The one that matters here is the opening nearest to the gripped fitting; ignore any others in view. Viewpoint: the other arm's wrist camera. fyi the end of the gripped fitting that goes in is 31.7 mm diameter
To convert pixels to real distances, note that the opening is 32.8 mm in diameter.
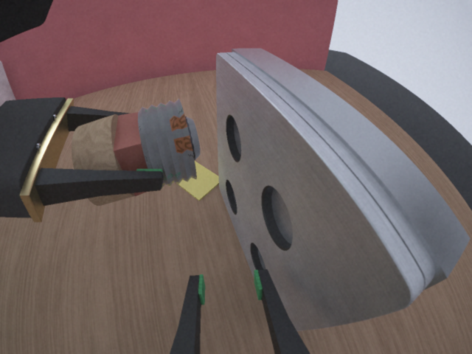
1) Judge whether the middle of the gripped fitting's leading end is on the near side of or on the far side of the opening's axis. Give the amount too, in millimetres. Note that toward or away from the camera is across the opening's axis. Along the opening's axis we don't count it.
Can't tell exactly from this view: somewhere between 1 mm to the near side and 11 mm to the far side. I'd look again from closer, or from another side.

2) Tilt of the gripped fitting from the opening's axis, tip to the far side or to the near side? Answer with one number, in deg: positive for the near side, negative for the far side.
-2

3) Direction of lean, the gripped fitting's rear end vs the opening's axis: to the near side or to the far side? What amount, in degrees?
2 degrees to the near side

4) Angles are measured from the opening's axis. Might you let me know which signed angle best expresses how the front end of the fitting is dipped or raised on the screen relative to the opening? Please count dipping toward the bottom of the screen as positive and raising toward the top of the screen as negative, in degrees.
-2°

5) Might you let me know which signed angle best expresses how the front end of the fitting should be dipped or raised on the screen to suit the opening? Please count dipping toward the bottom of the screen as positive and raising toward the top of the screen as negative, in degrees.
+2°

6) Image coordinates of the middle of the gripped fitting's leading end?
[195, 137]

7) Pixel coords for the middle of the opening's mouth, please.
[232, 138]

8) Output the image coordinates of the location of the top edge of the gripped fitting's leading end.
[191, 119]

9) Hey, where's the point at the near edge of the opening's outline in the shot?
[239, 137]

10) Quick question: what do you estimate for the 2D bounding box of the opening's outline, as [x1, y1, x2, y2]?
[226, 116, 240, 161]

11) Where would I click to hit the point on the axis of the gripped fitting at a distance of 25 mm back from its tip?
[160, 145]

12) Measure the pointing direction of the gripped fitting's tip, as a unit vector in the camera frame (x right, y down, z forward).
[0.93, -0.25, 0.27]

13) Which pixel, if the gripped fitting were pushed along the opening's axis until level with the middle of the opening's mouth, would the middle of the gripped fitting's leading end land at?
[230, 130]

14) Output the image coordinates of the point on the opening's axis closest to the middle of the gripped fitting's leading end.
[197, 145]

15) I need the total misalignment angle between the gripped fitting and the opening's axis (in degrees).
3
